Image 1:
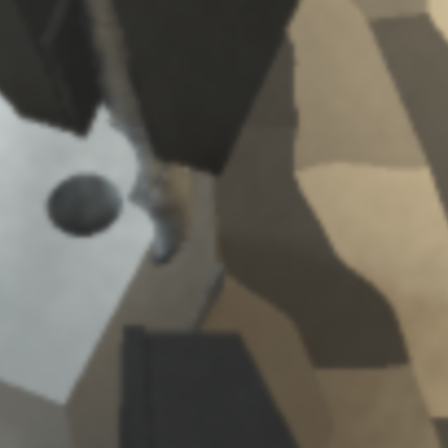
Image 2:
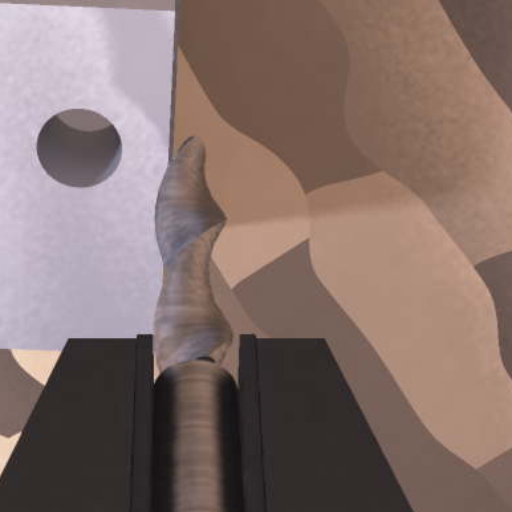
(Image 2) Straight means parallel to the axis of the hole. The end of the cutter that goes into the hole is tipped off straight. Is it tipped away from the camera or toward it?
toward
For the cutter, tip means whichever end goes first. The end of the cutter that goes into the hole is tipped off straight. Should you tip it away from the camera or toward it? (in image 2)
away
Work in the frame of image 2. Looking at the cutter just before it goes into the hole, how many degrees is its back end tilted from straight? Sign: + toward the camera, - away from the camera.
-9°
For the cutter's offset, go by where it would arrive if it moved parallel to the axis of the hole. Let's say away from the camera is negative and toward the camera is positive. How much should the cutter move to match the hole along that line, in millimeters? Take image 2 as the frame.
+0.7 mm
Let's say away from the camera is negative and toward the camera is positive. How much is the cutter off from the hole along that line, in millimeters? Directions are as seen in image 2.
-0.7 mm
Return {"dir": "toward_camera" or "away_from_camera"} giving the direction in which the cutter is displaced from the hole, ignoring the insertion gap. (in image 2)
{"dir": "away_from_camera"}
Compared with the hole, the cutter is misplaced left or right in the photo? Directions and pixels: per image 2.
Right
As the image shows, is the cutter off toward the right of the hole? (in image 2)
Yes
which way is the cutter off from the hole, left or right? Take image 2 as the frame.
right
